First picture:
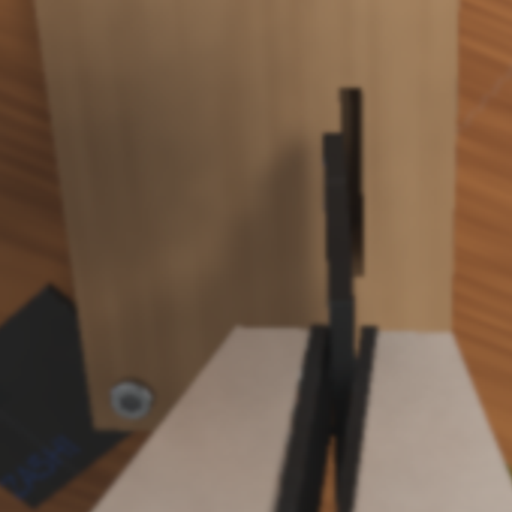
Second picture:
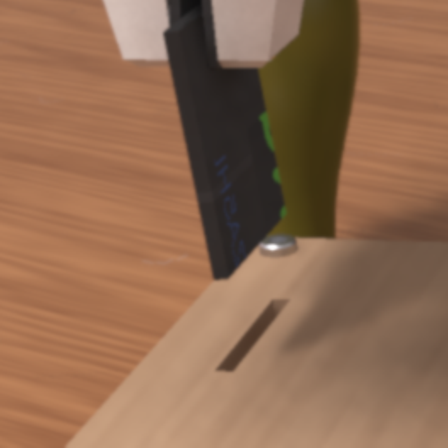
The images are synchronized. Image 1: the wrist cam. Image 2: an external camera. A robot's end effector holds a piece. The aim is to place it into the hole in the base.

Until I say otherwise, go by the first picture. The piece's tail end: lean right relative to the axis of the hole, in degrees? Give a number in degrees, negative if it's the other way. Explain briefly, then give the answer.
Leading end at (335,234)
30 mm back along its center line: (344,406)
If it were straight, that would be at (303,406)
The difference has a component of 40.4 px right
At about 11.57 px/mm, that's 40.4 / 11.57 = 3.5 mm
Its tail end leans asin(3.5 / 30) = 7° that way, so its leading end points left
Answer: 7
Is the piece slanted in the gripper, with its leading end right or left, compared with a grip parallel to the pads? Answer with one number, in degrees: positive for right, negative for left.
-7
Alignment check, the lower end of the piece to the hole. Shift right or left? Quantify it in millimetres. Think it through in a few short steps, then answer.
Leading end at (335,234), hole at (352,185)
Gap along the axis ≈ 12.2 mm
Pushed straight in, it lands at (345,181)
Its miss has a component of 8.1 px left
Scale that way ≈ 8.84 px/mm
Offset = 8.1 / 8.84 = 0.9 mm
Answer: right, 0.9 mm
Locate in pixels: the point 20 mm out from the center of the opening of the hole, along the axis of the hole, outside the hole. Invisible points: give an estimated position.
(336,278)
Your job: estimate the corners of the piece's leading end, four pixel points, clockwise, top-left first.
(322,132), (342,131), (347,329), (328,329)
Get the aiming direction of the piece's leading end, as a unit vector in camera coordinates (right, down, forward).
[-0.10, -0.50, 0.86]
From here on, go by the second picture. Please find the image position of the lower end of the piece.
(251,246)
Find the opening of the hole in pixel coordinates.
(253,333)
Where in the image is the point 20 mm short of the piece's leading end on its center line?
(221,97)
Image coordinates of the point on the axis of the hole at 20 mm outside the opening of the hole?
(241,187)
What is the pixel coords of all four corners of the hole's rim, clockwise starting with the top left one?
(272,298), (290,299), (233,371), (214,370)
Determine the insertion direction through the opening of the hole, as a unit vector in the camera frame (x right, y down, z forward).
[0.06, 0.97, 0.25]
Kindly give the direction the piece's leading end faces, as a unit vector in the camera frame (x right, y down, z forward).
[0.17, 0.96, 0.22]
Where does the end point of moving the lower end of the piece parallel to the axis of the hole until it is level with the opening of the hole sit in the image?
(258,335)
